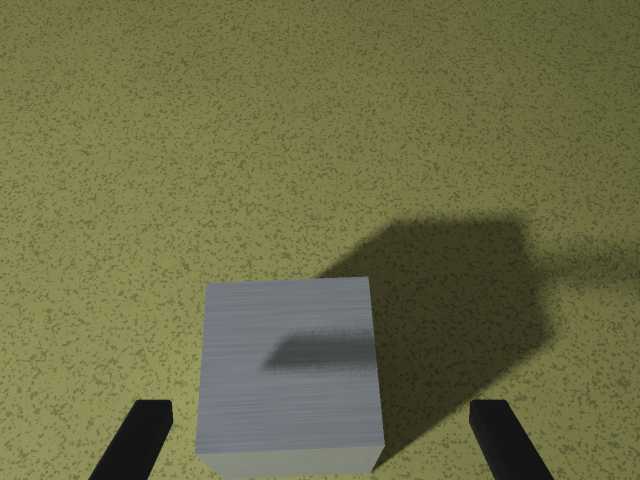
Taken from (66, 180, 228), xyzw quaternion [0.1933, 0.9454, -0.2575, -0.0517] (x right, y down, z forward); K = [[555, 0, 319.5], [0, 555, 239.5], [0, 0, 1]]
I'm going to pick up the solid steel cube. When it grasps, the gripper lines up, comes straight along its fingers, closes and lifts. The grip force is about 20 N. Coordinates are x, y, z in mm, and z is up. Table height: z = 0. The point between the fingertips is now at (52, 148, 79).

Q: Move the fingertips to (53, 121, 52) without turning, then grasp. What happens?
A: It's held firmly, and lifts cleanly.

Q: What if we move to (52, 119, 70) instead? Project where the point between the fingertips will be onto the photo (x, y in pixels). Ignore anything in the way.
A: (283, 328)

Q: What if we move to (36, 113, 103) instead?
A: (324, 240)

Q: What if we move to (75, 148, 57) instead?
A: (249, 461)

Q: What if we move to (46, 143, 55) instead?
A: (331, 406)

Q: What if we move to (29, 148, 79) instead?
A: (400, 377)

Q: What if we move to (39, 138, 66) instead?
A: (348, 374)

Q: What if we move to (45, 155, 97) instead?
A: (361, 410)

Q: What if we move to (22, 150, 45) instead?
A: (407, 407)
